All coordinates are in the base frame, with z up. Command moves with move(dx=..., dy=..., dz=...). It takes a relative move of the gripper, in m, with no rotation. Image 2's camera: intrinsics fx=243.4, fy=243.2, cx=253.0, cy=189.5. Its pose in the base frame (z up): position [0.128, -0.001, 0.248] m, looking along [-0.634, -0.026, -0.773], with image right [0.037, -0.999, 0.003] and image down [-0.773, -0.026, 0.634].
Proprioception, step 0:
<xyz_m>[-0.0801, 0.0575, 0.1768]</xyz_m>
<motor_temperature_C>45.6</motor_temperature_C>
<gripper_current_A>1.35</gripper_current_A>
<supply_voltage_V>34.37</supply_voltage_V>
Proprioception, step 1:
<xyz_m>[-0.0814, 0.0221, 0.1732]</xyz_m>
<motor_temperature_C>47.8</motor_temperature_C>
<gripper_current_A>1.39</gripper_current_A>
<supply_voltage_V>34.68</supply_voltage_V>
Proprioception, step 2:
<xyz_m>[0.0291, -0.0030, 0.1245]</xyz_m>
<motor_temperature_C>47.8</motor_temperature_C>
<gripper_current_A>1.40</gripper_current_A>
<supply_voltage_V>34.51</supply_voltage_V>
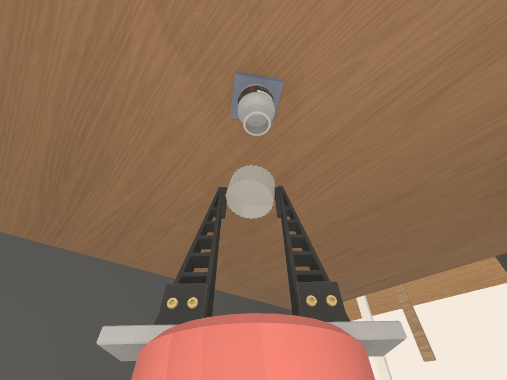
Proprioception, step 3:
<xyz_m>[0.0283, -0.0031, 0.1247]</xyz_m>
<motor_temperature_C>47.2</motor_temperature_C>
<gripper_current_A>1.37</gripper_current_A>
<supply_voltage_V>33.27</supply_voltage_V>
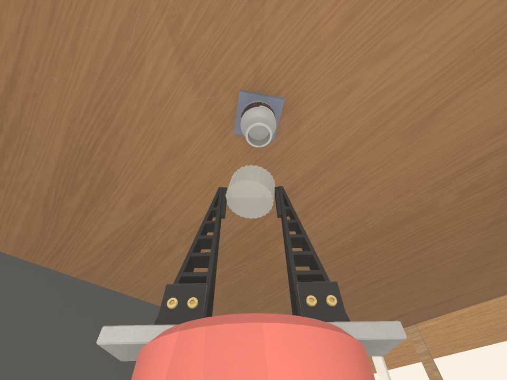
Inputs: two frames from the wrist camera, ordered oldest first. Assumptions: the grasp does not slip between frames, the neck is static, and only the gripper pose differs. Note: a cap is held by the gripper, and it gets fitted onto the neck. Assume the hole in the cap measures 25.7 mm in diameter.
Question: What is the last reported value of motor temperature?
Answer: 47.2 C
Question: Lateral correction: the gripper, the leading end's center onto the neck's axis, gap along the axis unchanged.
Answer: move(dx=-0.0003, dy=-0.0054, dz=0.0000)
